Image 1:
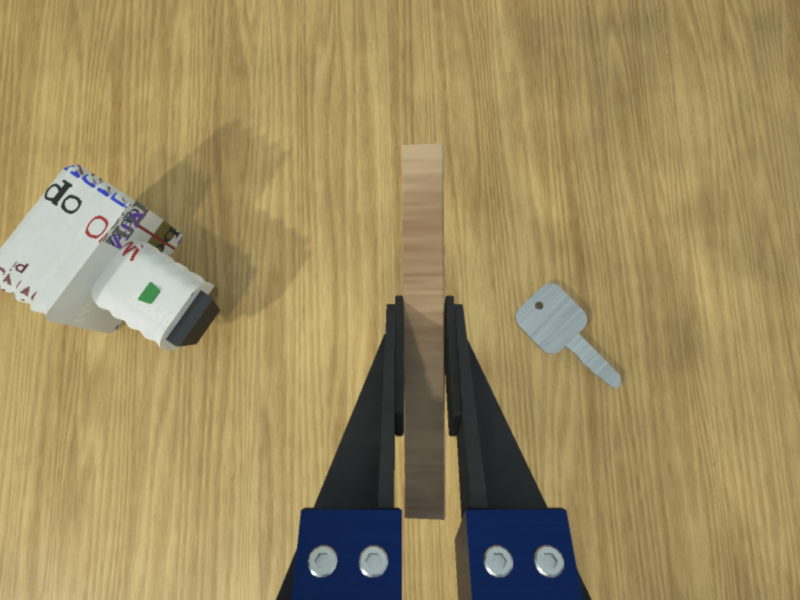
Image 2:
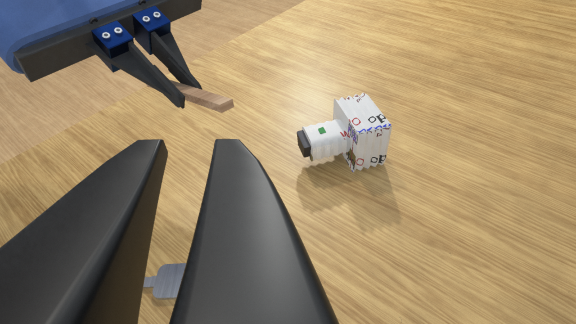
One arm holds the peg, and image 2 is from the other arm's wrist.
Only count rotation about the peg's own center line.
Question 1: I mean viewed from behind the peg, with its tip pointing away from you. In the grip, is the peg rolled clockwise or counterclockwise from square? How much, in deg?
Counterclockwise, 7°
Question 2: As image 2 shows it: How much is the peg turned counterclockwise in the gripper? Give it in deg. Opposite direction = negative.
-7
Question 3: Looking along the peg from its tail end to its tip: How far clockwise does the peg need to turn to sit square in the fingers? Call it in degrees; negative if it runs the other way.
+7
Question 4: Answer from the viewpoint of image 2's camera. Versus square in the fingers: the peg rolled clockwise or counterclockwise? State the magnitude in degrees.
Clockwise, 7°
